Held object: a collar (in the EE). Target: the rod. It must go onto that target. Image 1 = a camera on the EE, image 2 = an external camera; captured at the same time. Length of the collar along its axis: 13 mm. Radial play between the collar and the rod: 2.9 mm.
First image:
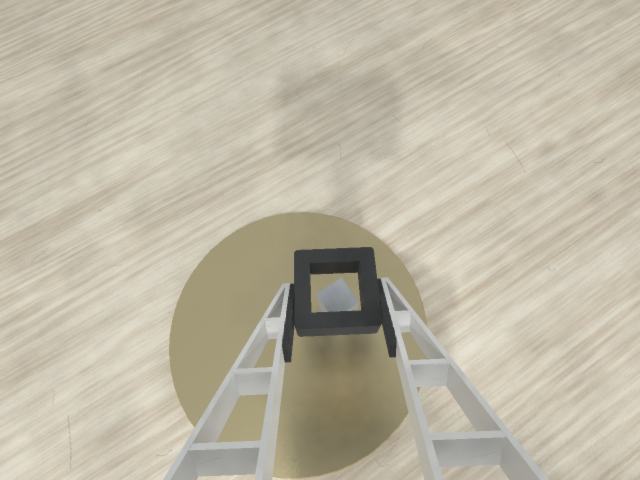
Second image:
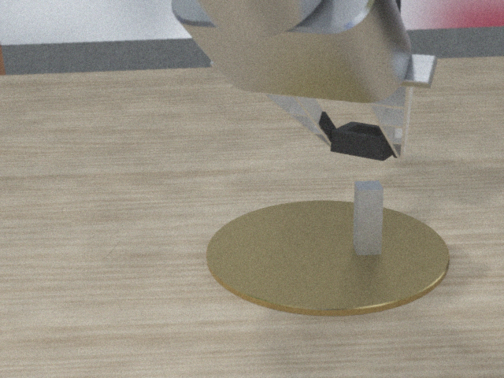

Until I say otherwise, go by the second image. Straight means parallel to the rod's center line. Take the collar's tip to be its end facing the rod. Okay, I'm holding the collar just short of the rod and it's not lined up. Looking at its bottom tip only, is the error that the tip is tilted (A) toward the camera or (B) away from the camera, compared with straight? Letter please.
A

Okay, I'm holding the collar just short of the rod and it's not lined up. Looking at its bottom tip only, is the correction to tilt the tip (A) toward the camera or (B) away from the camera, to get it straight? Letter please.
B

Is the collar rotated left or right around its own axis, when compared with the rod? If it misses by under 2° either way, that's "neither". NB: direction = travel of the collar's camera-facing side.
left

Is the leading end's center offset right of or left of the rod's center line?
left

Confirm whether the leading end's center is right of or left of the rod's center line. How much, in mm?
left, 2.4 mm

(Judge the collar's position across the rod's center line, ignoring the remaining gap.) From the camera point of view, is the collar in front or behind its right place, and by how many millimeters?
In front, 4.1 mm

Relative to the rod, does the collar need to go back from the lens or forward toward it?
Back from the lens, 4.1 mm.

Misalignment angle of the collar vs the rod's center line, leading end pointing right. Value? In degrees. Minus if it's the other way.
-4

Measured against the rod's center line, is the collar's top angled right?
yes
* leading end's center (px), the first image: (335, 296)
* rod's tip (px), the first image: (337, 298)
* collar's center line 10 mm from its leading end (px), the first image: (336, 288)
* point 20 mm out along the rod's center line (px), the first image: (336, 288)
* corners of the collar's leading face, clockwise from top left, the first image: (296, 262), (370, 259), (378, 333), (296, 337)
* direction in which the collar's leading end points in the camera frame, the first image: [0.01, 0.46, 0.89]
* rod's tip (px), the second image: (368, 185)
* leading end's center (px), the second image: (365, 150)
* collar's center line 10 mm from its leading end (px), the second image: (367, 134)
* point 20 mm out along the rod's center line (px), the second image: (369, 155)
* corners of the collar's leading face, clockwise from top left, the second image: (329, 151), (349, 140), (401, 149), (383, 161)
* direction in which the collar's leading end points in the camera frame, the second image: [-0.06, 0.95, 0.31]
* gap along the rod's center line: 24.3 mm
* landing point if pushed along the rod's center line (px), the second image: (364, 187)
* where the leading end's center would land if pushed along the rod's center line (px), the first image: (336, 307)

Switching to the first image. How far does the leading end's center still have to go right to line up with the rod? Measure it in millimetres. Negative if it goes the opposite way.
0.7
